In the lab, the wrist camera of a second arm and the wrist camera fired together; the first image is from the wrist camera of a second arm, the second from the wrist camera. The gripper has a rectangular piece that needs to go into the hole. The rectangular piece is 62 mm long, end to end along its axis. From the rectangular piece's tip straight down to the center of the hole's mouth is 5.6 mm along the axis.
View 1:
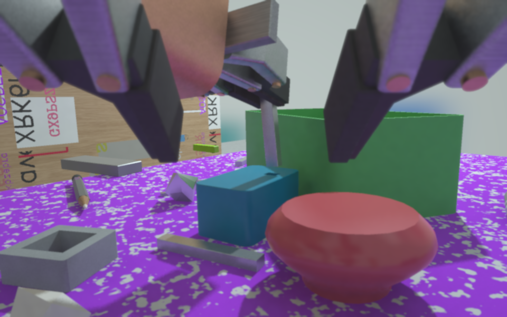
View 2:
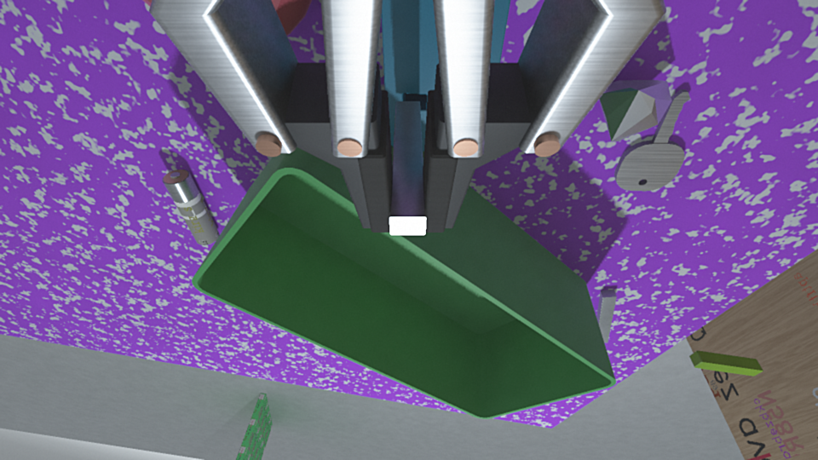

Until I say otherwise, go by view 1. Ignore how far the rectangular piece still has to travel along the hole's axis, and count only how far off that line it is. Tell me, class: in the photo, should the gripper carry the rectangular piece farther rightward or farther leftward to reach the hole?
It should carry it farther leftward.
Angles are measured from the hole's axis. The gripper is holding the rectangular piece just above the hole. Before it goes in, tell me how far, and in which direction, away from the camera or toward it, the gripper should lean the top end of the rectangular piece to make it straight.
2 degrees, toward the camera
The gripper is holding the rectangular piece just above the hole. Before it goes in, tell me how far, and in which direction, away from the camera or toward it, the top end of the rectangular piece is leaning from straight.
2 degrees, away from the camera
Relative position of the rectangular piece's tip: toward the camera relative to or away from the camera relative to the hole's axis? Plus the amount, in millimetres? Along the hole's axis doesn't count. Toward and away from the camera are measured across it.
Toward, 1.0 mm
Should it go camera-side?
No.
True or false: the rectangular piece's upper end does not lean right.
true
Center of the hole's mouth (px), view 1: (271, 174)
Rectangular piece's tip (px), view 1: (274, 165)
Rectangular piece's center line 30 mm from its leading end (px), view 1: (269, 119)
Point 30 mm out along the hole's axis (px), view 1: (271, 128)
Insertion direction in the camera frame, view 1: [0.02, 0.99, 0.17]
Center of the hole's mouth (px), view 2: (414, 102)
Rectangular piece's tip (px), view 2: (407, 109)
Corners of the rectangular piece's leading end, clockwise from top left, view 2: (395, 101), (420, 101), (419, 116), (396, 116)
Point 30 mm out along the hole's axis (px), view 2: (407, 145)
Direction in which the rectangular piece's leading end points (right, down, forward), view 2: [0.00, -0.70, 0.72]
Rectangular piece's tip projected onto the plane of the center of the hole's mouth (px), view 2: (409, 102)
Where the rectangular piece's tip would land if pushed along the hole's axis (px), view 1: (274, 174)
